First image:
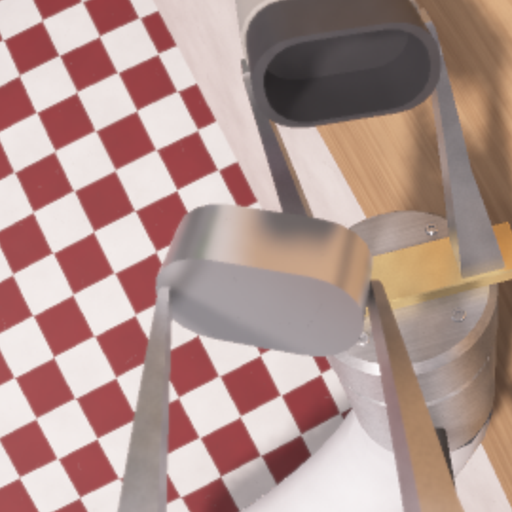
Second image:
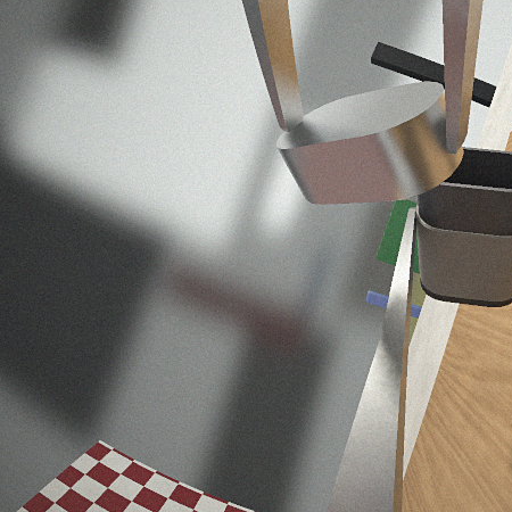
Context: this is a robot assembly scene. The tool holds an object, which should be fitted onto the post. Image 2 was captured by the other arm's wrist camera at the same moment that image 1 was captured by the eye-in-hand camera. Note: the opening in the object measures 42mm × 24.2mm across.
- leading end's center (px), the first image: [273, 253]
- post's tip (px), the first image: [348, 76]
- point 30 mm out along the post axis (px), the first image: [378, 163]
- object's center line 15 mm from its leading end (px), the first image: [259, 304]
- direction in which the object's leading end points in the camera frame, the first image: [0.23, -0.76, 0.61]
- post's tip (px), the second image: [478, 167]
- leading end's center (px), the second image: [379, 170]
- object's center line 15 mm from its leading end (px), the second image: [356, 119]
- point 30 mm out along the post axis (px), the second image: [482, 83]
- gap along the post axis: 17.9 mm
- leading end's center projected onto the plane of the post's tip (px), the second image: [385, 222]
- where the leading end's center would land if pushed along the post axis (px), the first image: [266, 201]
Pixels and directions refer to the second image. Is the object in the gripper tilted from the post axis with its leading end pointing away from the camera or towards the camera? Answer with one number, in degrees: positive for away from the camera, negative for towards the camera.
-5.4
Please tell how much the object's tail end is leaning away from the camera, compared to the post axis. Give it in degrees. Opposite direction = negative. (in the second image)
5.4
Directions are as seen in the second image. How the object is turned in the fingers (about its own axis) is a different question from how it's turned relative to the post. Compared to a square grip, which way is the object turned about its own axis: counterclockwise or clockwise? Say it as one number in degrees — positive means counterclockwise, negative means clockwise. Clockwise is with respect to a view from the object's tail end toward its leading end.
0.1
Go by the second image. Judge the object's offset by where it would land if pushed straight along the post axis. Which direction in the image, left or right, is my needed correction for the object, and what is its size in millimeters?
Right, 28.5 mm
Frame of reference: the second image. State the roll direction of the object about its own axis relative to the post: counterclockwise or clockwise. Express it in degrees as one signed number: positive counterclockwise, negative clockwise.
-9.7
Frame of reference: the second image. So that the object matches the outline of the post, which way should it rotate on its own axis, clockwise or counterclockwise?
counterclockwise
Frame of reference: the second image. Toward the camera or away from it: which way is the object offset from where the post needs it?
Toward
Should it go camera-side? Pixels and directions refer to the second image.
No.
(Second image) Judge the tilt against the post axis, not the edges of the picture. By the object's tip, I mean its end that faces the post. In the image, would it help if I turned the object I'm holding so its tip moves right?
No
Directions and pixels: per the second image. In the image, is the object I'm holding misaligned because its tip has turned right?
Yes
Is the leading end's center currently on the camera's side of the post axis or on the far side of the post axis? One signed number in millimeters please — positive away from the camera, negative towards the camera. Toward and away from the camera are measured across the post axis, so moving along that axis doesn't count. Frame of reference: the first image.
30.2
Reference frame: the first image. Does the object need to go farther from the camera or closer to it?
Closer to the camera, by 30.2 mm.
